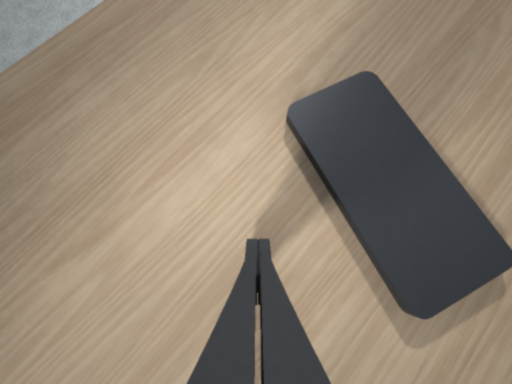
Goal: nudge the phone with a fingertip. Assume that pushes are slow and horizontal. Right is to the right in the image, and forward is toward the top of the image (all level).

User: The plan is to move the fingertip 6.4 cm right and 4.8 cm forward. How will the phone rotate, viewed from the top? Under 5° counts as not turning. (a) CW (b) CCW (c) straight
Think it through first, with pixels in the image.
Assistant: The push goes from (257, 251) to (364, 168).
In the image, it goes mostly right.
The center of mass is at (387, 179).
The push's line passes above the center of mass.
Pushing right, above the center of mass, turns it clockwise.
Answer: a

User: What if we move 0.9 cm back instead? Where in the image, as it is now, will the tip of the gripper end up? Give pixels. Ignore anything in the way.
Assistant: (257, 269)

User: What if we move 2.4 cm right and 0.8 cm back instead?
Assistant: (303, 265)

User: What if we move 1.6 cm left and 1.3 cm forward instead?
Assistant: (228, 227)
